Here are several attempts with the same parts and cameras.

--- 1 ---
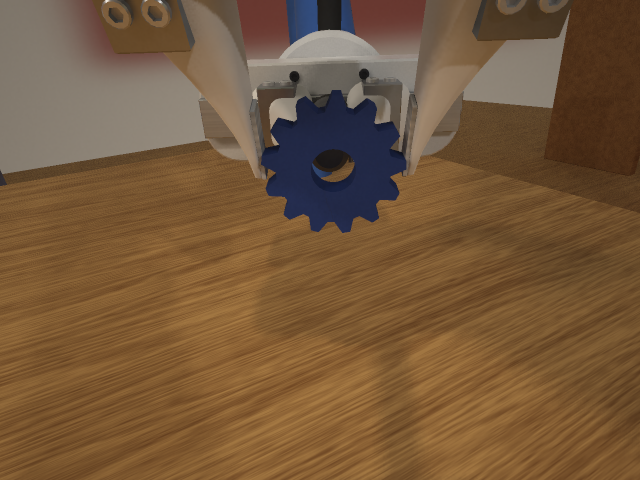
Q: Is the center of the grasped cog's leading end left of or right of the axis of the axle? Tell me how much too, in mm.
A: right, 1.4 mm
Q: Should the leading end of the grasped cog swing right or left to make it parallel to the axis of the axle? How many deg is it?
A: 0°
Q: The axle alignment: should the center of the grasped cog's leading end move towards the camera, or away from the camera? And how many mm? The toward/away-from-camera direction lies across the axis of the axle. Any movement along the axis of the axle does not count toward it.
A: towards, 0.7 mm
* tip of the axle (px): [329, 154]
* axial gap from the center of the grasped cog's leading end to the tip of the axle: 5.6 mm

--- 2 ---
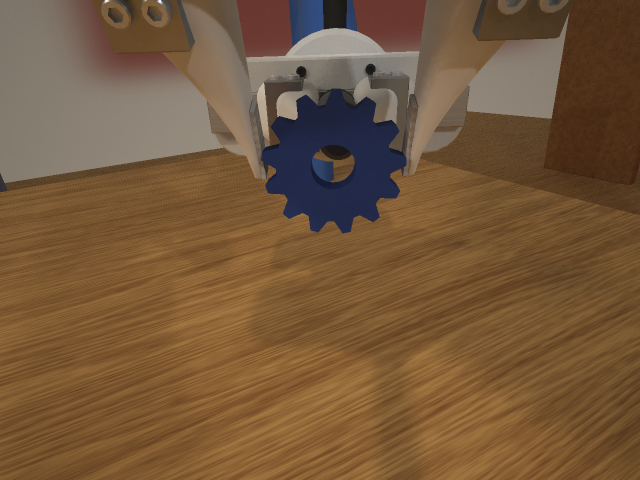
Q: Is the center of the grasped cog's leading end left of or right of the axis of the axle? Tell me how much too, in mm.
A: left, 1.7 mm
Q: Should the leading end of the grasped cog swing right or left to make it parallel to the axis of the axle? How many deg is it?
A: 0°
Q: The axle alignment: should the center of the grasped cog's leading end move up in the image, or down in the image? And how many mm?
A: up, 4.7 mm
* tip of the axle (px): [338, 142]
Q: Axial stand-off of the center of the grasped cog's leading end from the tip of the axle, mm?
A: Hard to tell from nearly end-on: about 0 to 15 mm. A side view would settle it.

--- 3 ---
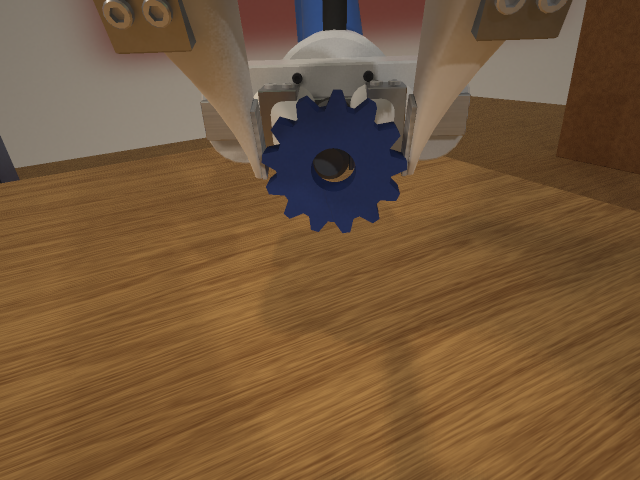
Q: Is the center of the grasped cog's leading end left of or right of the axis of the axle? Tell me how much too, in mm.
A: right, 1.8 mm
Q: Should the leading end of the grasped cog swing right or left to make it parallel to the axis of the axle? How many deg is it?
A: left, 1°
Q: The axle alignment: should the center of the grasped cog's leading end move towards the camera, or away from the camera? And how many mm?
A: away, 0.6 mm
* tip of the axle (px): [328, 162]
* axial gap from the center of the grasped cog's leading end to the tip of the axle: 1.2 mm

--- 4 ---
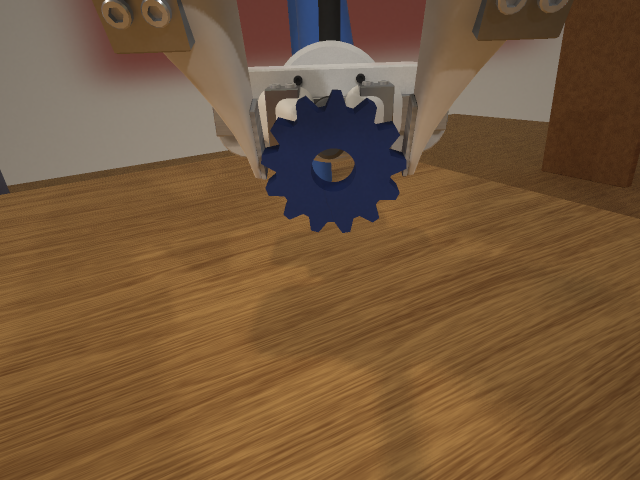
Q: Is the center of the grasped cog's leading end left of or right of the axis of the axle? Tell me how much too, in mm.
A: right, 1.5 mm
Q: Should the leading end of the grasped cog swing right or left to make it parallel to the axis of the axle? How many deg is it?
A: 0°
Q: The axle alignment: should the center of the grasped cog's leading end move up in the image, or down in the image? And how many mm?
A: down, 0.4 mm
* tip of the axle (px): [329, 143]
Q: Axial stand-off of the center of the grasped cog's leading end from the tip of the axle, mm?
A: Hard to tell from nearly end-on: about 19 to 36 mm. A side view would settle it.

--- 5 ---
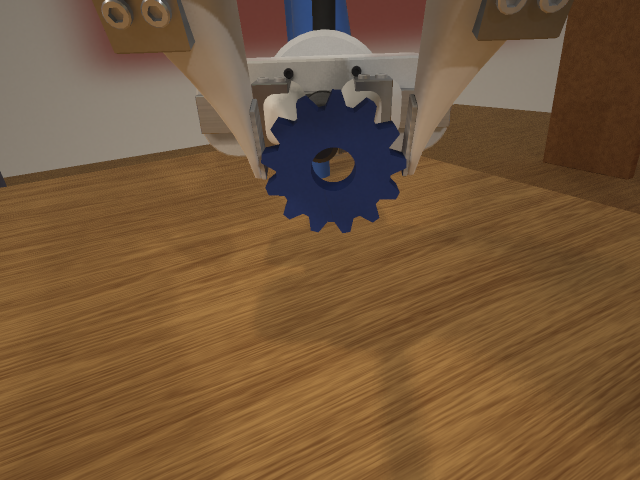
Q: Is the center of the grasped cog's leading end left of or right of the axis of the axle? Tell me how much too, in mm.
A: right, 4.9 mm
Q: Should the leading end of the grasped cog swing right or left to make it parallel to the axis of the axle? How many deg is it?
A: 0°
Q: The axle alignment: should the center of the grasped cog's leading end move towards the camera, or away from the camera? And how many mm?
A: towards, 2.1 mm
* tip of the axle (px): [319, 145]
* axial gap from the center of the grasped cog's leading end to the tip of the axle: 11.3 mm

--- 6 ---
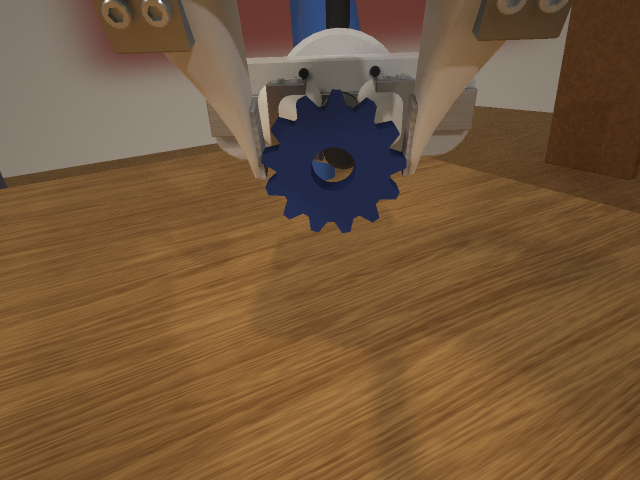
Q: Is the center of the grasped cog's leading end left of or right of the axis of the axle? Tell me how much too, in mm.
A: left, 3.6 mm
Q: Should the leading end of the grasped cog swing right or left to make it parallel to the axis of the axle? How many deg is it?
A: 0°
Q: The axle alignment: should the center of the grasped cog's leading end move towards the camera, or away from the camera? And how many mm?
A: towards, 2.9 mm
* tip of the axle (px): [343, 151]
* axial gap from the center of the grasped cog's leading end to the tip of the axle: 1.5 mm

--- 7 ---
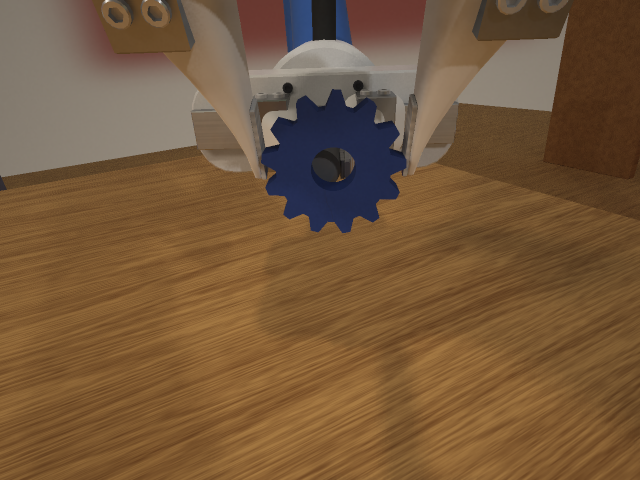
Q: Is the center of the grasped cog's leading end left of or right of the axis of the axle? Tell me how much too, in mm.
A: right, 4.2 mm
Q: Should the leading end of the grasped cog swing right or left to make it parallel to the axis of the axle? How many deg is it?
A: 0°
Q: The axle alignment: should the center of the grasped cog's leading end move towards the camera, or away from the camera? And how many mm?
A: away, 3.6 mm
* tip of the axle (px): [320, 171]
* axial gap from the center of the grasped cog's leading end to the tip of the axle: 0.2 mm

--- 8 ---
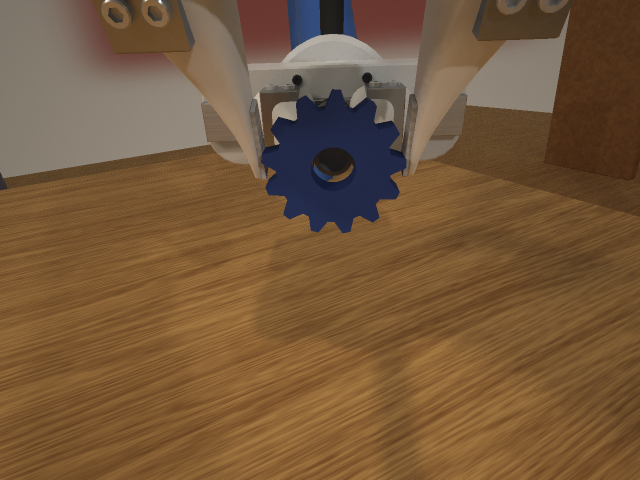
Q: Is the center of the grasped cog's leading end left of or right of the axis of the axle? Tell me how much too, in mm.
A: 0.0 mm
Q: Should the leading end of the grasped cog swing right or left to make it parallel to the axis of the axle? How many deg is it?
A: 0°
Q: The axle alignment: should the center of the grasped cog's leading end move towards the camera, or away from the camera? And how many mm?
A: 0.0 mm
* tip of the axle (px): [333, 158]
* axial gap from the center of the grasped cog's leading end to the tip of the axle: 3.7 mm
